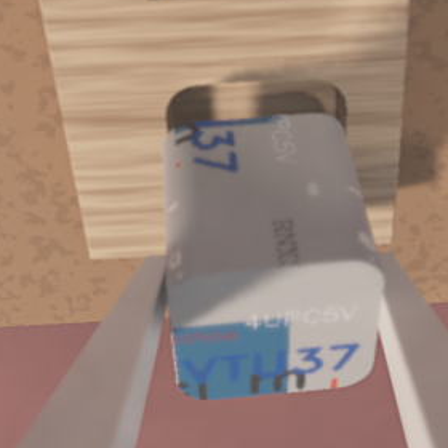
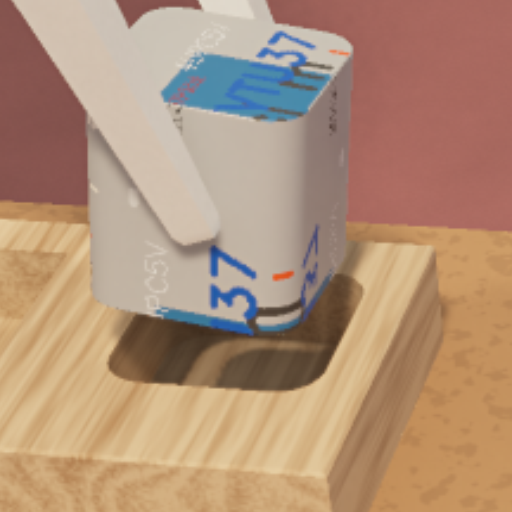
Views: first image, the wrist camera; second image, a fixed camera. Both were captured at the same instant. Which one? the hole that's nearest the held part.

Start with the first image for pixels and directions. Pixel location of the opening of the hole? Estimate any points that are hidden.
(258, 157)

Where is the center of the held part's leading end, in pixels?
(254, 184)

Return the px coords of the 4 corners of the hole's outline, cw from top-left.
(161, 86), (347, 77), (344, 220), (178, 229)

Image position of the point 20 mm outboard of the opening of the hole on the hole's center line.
(263, 237)

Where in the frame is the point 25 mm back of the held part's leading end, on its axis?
(273, 314)

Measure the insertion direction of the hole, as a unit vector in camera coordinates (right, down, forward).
[-0.05, -0.56, 0.82]

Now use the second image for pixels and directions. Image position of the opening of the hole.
(237, 325)

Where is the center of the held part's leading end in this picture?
(220, 272)

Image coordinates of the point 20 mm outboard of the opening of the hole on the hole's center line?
(217, 187)

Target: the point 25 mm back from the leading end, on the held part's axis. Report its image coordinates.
(221, 89)

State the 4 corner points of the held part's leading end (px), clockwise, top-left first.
(156, 207), (354, 244), (290, 343), (79, 302)

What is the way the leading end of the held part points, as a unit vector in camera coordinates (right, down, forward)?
[-0.09, 0.81, 0.58]

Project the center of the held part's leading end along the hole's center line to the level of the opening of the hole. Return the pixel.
(229, 329)

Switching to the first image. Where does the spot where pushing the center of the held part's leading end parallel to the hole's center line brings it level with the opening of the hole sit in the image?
(253, 153)

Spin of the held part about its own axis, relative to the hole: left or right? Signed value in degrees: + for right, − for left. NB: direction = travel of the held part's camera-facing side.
1

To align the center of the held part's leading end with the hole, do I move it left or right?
right

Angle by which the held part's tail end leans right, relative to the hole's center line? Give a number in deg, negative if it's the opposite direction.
4

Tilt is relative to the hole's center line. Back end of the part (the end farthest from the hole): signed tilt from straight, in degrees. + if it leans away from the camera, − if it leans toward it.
7°

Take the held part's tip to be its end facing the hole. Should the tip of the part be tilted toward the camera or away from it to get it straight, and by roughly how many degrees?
Away from the camera, 7°

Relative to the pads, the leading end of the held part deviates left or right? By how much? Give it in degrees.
left, 6 degrees

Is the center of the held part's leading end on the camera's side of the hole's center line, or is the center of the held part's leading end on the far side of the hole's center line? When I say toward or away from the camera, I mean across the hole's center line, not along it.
camera's side

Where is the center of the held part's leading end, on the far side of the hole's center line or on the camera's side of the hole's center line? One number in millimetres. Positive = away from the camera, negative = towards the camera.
-0.9

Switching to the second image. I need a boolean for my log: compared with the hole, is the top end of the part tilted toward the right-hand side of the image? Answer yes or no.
yes
